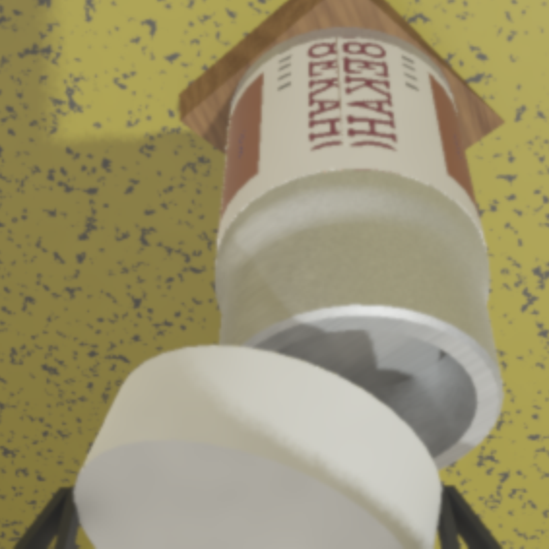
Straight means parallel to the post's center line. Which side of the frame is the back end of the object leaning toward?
Left
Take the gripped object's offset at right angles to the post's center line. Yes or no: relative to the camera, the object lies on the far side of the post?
No
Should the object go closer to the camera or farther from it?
Farther
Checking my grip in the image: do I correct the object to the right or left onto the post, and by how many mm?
Right, 13.2 mm
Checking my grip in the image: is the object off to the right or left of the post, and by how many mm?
Left, 13.2 mm
